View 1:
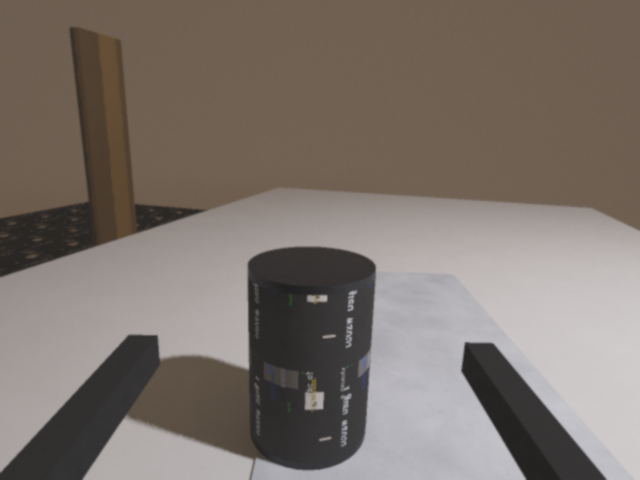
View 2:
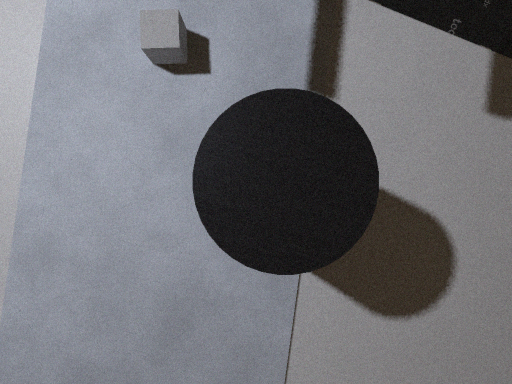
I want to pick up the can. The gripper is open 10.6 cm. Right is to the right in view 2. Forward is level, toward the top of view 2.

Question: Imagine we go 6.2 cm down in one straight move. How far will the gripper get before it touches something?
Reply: All the way
